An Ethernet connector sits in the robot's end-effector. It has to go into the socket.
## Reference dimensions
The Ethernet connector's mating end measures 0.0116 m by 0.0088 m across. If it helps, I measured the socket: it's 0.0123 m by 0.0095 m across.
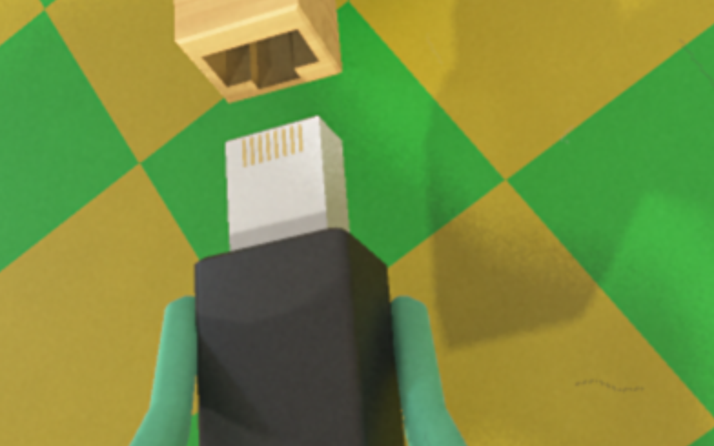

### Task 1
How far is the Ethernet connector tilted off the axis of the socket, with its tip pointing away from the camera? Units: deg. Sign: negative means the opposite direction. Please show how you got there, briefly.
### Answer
If it were straight, the Ethernet connector would be seen about 59° from end-on
It's seen about 62° from end-on
Its rear end leans 62 - 59 = 3° away from the camera, so its tip points towards the camera
=> -3

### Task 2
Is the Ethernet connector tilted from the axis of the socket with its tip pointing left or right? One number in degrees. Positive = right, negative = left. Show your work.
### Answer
Tip at (283, 139)
30 mm back along its center line: (300, 394)
If it were straight, that would be at (299, 390)
The difference has a component of 0.7 px right
At about 9.65 px/mm, that's 0.7 / 9.65 = 0.1 mm
Its rear end leans asin(0.1 / 30) = 0° that way
=> 0

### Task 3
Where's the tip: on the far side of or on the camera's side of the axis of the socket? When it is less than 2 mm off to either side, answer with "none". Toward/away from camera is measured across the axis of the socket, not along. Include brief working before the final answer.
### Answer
Tip at (283, 139), socket at (260, 59)
Gap along the axis ≈ 11.0 mm
Pushed straight in, it lands at (278, 60)
Its miss has a component of 1.9 px away from the camera
Scale that way ≈ 4.85 px/mm
Offset = 1.9 / 4.85 = 0.4 mm
=> none

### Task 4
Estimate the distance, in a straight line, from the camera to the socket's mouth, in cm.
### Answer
13.0 cm
